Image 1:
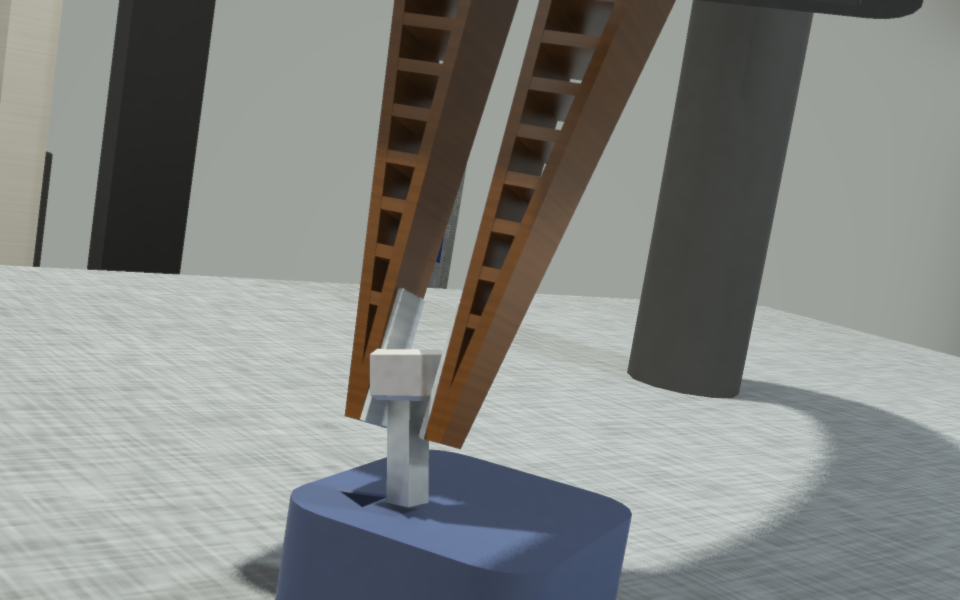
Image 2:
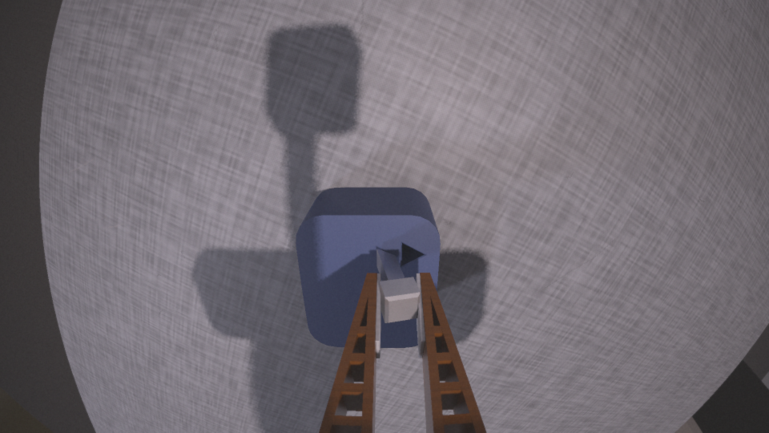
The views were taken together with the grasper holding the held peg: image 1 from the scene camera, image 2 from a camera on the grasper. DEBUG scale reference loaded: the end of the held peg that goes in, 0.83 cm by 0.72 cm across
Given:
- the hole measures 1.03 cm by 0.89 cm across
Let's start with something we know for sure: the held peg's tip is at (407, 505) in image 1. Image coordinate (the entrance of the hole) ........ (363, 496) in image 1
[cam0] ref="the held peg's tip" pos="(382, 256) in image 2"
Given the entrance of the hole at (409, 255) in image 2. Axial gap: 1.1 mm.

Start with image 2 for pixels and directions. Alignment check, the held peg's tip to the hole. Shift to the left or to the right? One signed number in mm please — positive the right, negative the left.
10.3
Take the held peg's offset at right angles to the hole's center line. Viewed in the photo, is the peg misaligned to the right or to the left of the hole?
Left
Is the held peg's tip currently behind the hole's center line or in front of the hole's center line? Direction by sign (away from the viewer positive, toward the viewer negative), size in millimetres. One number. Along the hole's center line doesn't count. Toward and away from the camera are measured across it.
-0.5
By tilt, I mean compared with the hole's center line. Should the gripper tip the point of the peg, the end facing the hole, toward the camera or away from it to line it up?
Away from it
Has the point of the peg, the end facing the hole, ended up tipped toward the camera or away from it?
Toward the camera
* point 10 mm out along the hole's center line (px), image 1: (370, 449)
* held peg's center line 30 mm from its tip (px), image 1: (409, 353)
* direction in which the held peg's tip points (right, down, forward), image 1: [-0.01, 1.00, -0.04]
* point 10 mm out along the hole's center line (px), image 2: (410, 268)
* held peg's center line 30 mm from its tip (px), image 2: (402, 308)
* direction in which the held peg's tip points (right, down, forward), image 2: [-0.22, -0.47, 0.86]
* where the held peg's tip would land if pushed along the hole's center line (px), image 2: (382, 255)
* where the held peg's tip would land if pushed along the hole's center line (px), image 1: (407, 510)
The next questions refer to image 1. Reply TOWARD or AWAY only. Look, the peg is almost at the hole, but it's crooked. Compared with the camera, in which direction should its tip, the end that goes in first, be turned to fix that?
AWAY
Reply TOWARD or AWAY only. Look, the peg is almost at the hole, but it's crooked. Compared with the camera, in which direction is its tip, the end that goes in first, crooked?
TOWARD
